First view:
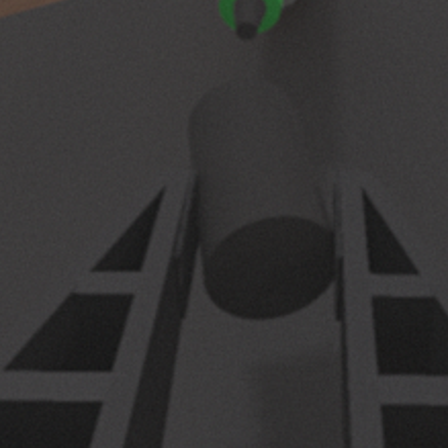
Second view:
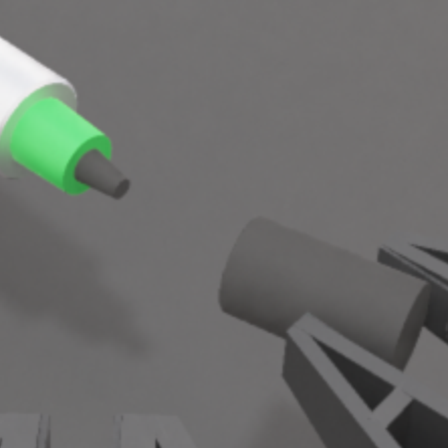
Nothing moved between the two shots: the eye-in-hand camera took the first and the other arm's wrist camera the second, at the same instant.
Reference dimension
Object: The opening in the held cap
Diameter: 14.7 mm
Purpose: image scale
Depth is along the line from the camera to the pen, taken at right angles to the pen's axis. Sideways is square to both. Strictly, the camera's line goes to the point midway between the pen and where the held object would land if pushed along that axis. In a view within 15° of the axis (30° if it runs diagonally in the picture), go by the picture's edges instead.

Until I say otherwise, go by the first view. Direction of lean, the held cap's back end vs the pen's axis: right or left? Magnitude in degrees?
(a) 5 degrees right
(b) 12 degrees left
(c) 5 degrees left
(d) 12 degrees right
d
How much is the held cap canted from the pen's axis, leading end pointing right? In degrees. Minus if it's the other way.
-12
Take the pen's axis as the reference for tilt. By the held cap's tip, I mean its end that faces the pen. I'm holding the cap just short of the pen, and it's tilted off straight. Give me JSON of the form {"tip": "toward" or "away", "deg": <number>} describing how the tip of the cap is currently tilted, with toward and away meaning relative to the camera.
{"tip": "away", "deg": 4}
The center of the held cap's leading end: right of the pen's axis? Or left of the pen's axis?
right
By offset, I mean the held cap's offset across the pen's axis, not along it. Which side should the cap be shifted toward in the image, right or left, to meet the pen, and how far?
Left, 1.6 mm
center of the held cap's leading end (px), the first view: (242, 123)
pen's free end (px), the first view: (246, 31)
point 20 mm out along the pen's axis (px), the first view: (235, 98)
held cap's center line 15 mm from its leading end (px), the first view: (256, 189)
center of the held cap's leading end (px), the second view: (242, 263)
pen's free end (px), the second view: (122, 189)
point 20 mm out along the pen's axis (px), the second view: (208, 249)
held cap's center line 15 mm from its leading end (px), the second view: (326, 299)
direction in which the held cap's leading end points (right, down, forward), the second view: [-0.86, -0.30, 0.42]
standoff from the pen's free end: 26.1 mm
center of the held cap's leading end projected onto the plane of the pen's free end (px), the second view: (128, 184)
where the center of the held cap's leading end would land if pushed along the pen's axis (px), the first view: (254, 31)
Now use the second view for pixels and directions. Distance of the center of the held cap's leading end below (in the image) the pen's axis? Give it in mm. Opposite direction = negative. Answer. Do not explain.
-1.2
